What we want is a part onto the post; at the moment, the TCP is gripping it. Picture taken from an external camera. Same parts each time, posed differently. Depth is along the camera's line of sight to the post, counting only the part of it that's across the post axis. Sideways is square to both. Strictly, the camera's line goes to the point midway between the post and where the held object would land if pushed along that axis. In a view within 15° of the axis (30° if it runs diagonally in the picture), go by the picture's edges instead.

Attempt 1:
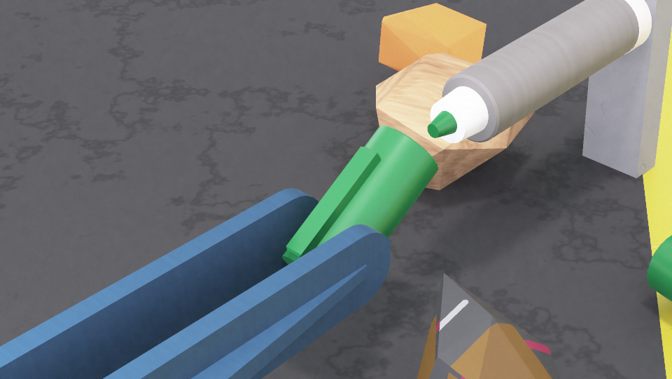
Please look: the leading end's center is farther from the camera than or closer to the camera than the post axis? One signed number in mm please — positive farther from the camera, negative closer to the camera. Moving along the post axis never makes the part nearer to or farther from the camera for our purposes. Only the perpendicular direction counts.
+2
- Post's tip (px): x=432, y=131
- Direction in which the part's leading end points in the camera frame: [0.59, -0.78, 0.19]

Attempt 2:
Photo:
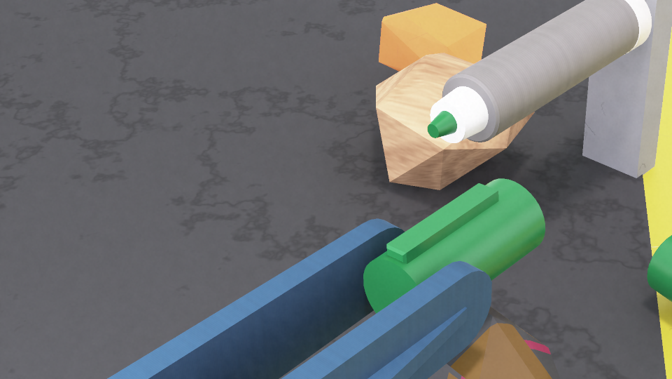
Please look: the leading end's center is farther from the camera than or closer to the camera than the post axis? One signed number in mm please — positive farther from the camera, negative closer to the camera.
-21
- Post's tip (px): x=432, y=131
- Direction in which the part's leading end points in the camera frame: [0.70, -0.42, 0.58]

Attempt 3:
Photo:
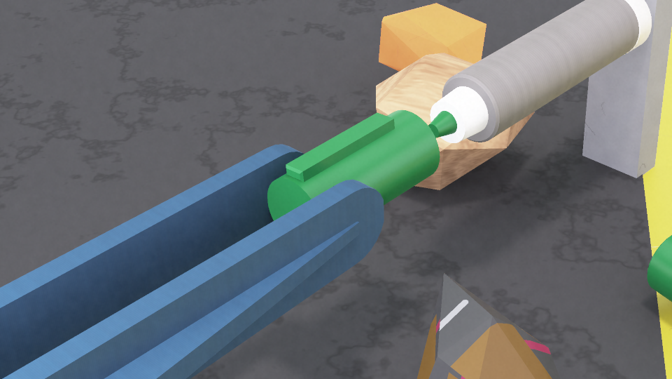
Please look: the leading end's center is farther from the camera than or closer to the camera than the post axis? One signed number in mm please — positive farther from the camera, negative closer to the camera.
0
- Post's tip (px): x=432, y=131
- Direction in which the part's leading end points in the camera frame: [0.70, -0.42, 0.58]

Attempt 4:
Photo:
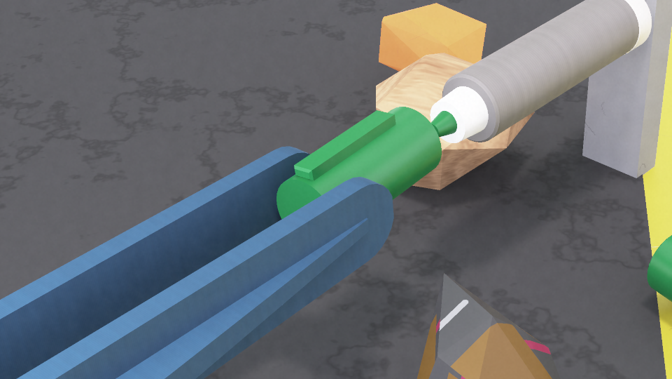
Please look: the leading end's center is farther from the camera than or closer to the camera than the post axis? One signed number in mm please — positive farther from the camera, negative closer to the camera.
+2
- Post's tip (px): x=432, y=131
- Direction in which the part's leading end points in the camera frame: [0.64, -0.45, 0.62]

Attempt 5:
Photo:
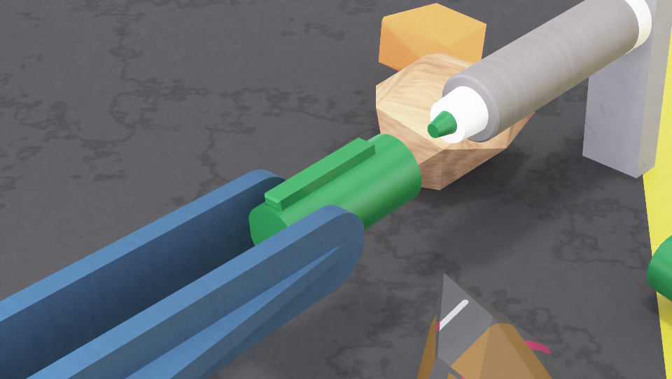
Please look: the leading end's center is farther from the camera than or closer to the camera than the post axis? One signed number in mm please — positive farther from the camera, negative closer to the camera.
+5
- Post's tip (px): x=432, y=131
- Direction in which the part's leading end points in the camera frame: [0.72, -0.44, 0.54]

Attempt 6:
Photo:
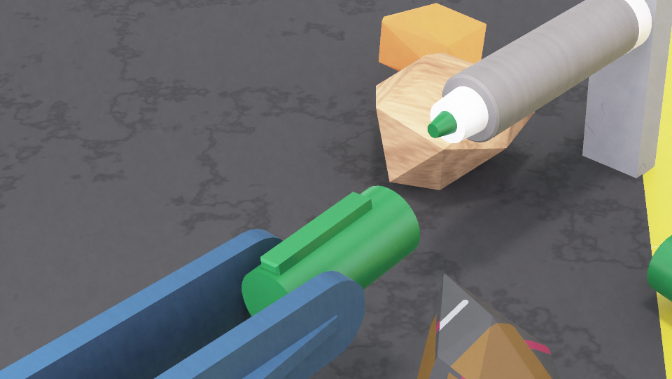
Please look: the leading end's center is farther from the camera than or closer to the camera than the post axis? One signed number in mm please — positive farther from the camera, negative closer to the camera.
-2
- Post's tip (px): x=432, y=131
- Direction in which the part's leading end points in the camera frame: [0.66, -0.46, 0.59]

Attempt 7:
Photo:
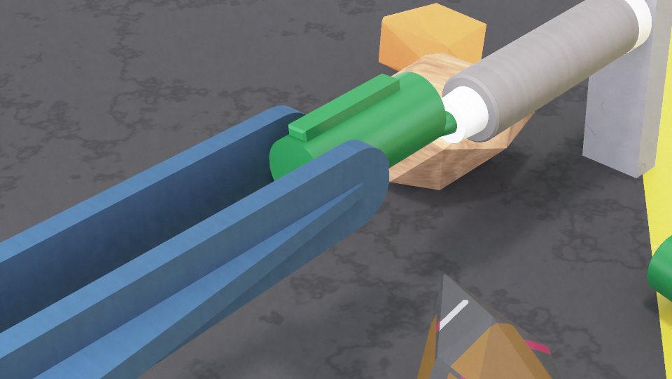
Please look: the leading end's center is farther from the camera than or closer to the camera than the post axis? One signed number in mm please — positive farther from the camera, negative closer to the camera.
-9
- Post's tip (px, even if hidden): x=432, y=131
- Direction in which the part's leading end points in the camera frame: [0.70, -0.42, 0.58]

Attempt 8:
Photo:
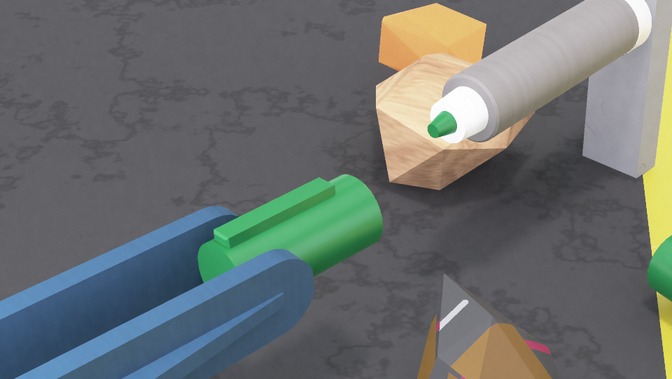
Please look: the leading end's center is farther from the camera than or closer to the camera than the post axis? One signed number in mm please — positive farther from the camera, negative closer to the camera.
+4
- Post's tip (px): x=432, y=131
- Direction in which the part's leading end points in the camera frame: [0.76, -0.38, 0.53]
